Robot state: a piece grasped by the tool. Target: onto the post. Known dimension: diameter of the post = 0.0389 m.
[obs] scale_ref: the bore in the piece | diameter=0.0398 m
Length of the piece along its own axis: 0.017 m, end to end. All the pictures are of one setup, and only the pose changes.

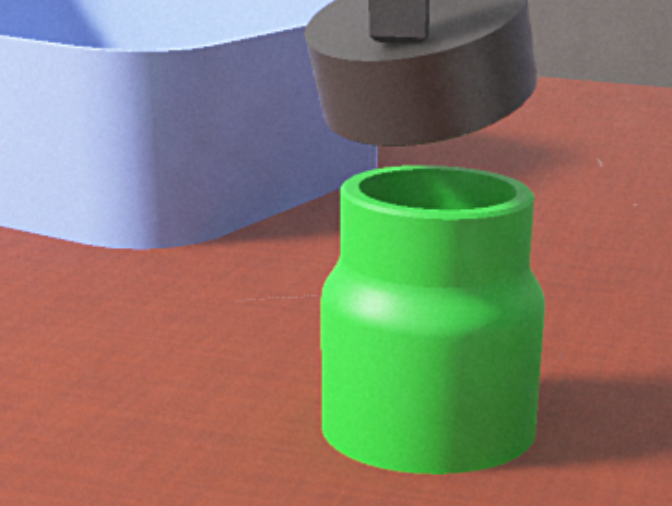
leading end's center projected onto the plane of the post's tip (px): (427,179)
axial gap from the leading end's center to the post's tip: 16.6 mm

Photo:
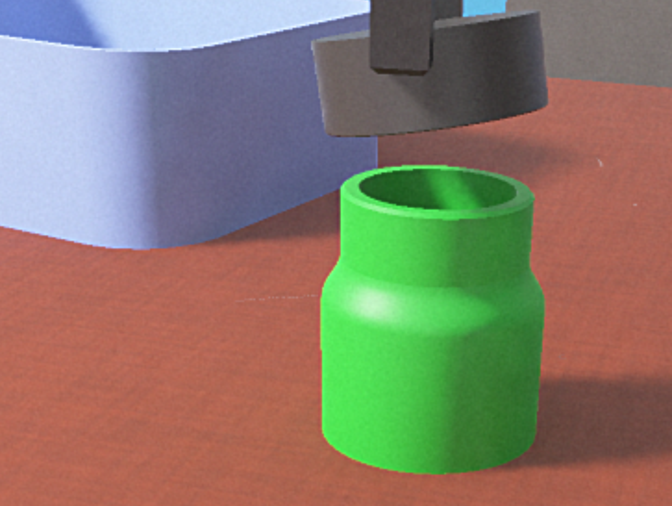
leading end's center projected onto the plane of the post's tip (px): (433,194)
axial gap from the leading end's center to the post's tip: 14.8 mm

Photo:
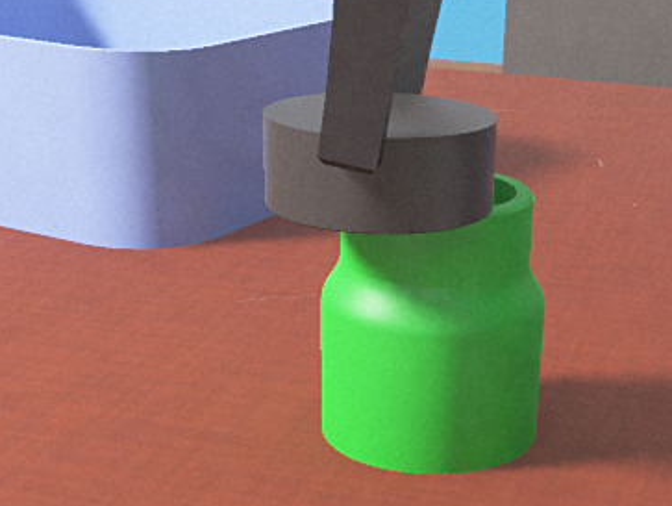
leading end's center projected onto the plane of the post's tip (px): (379,206)
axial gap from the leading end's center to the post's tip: 0.5 mm

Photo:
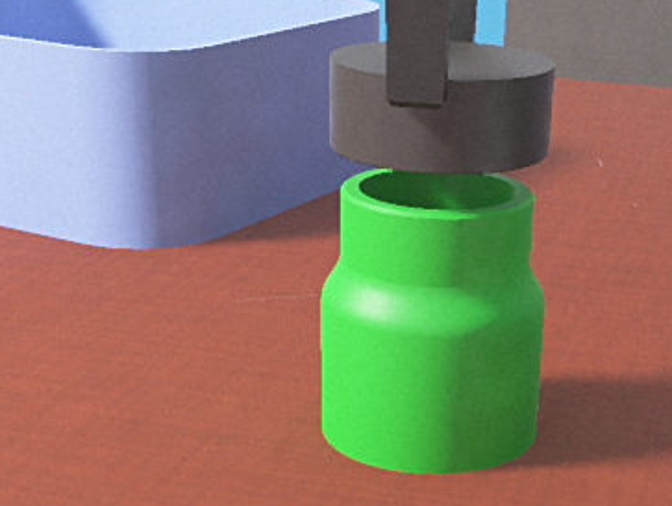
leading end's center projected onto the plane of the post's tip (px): (437,188)
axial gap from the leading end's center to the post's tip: 8.1 mm

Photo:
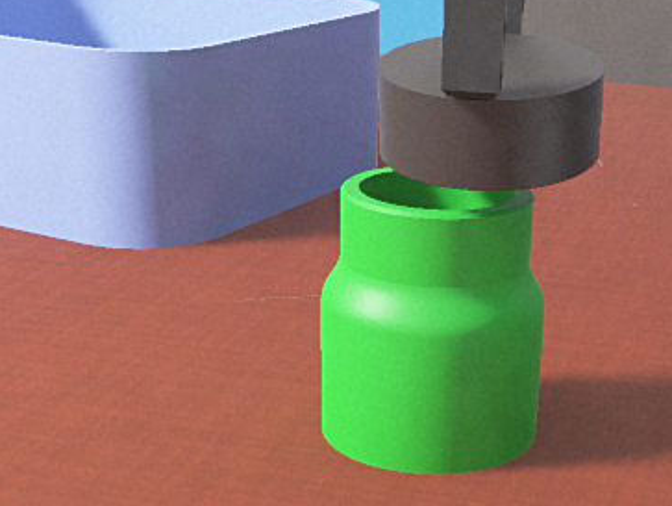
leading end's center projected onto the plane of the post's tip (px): (487,191)
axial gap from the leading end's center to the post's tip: 8.0 mm

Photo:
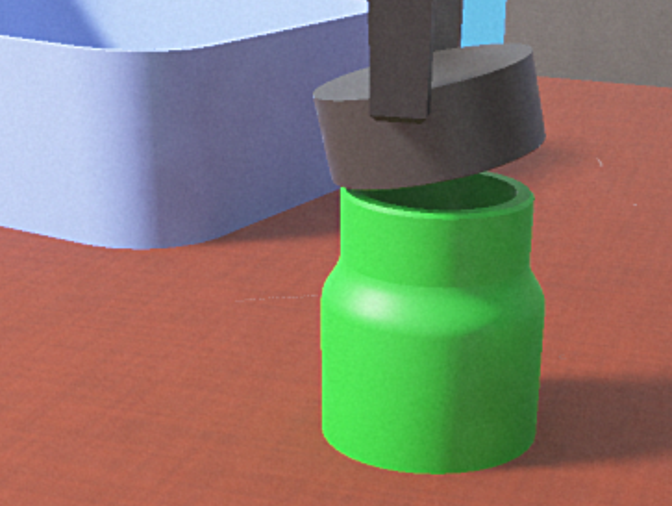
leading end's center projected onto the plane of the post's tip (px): (437,188)
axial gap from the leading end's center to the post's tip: 6.1 mm
